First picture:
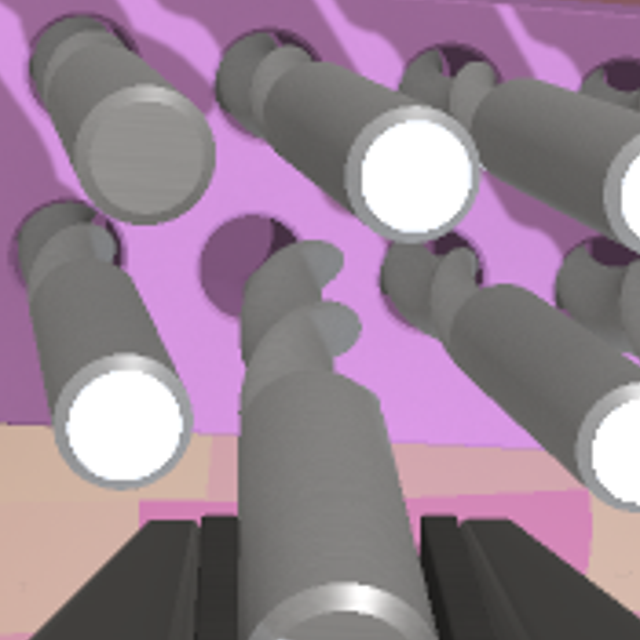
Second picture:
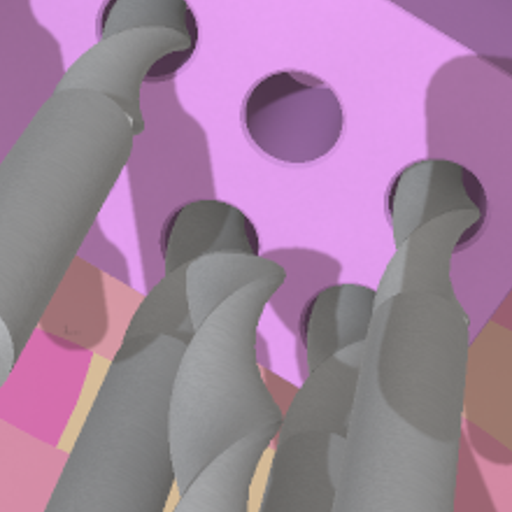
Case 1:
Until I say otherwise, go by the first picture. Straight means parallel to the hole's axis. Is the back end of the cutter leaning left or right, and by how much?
Left, 8°
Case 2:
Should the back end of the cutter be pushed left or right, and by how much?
Right, 8°
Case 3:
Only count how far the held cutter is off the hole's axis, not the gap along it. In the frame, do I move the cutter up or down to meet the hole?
down
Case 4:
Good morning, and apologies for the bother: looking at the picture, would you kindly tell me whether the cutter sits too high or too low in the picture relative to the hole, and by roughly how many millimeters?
Too high, by 5.3 mm
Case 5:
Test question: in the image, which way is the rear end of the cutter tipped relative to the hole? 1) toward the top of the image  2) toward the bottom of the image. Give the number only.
2
